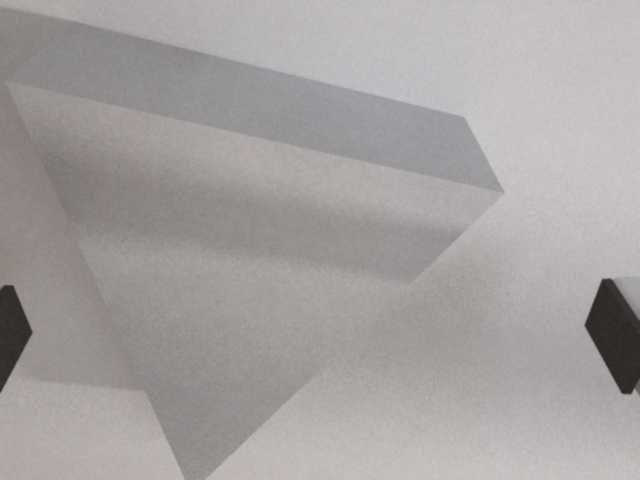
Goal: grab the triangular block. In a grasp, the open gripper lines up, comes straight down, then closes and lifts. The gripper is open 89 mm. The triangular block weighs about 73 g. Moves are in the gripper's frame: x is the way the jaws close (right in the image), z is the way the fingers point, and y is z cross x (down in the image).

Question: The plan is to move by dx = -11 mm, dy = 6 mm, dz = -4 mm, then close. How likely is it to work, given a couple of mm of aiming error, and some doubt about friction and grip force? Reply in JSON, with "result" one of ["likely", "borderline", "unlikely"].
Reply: {"result": "unlikely"}

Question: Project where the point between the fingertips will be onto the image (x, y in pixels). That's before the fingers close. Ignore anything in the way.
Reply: (243, 351)

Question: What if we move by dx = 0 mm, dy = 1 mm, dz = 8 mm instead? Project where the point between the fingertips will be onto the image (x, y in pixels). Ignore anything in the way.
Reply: (310, 274)

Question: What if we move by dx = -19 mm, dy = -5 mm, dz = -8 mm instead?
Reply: (177, 319)

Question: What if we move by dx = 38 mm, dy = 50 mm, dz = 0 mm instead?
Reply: (495, 479)

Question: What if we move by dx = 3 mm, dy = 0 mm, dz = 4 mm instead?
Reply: (330, 287)

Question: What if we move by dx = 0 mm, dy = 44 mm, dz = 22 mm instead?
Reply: (311, 381)
